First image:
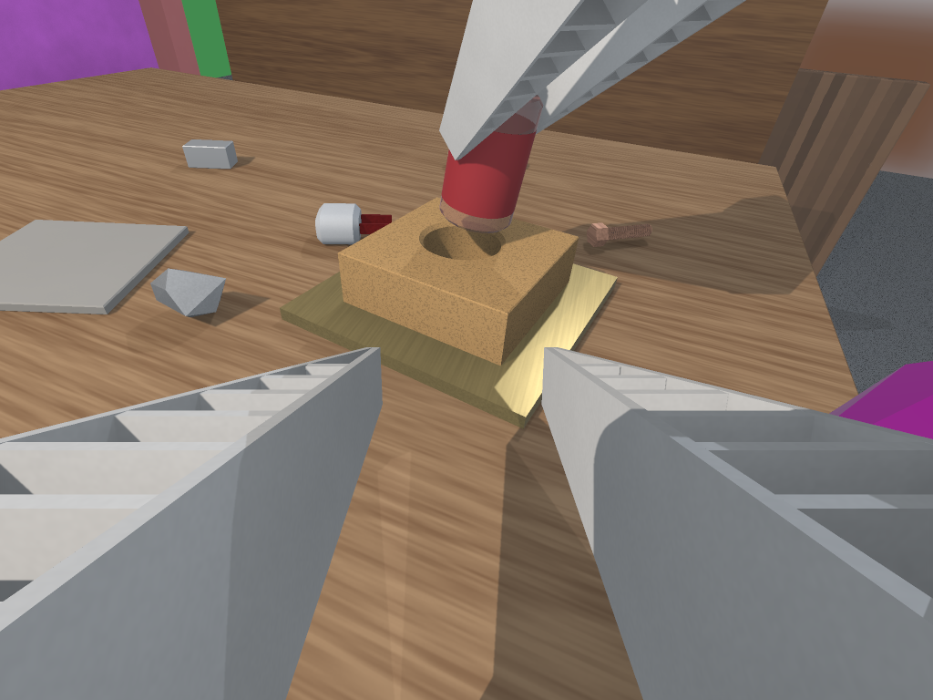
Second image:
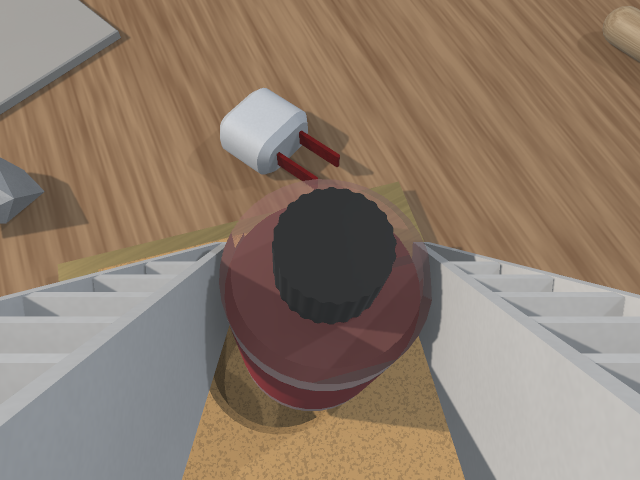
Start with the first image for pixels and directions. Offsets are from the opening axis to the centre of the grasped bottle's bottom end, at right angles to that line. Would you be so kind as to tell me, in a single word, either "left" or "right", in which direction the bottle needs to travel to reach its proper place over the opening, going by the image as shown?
left
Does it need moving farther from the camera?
No.
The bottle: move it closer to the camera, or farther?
Closer
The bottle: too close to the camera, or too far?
Too far
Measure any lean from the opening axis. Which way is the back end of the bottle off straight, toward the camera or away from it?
Toward the camera, by 2°.
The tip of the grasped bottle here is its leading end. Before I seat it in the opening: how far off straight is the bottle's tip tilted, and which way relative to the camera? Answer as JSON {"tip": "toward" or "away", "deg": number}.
{"tip": "away", "deg": 2}
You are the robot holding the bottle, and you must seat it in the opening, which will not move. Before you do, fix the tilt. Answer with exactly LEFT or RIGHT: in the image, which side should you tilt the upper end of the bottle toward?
LEFT
